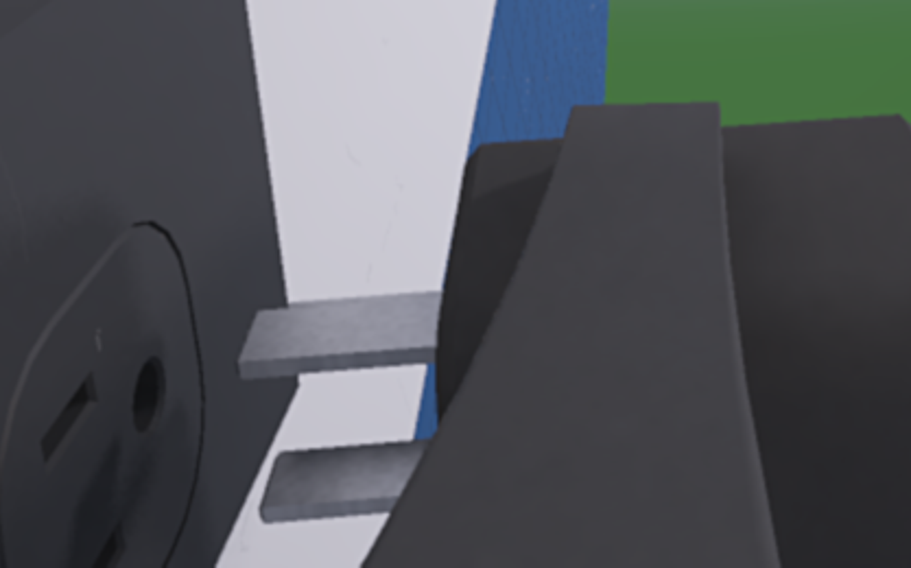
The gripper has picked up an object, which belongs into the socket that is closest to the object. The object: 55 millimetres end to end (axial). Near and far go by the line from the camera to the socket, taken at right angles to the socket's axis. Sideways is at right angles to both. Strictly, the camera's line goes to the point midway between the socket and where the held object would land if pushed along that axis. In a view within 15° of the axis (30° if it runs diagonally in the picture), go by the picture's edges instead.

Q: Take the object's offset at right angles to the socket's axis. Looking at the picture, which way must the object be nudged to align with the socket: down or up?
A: Down

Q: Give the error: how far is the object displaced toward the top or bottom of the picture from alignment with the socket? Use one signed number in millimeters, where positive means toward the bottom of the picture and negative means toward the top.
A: -5.0 mm

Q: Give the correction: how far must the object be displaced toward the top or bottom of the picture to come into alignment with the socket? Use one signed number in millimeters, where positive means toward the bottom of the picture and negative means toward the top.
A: +5.0 mm

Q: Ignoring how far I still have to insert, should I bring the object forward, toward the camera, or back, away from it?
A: I should bring it forward.

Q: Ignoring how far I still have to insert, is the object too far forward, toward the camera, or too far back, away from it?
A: It's too far back.

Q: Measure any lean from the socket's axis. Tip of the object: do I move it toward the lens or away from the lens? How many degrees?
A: Away from the lens, 4°

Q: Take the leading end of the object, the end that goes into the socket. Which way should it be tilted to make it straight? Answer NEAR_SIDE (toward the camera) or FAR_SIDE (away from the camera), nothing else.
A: FAR_SIDE

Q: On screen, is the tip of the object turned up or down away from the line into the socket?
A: down
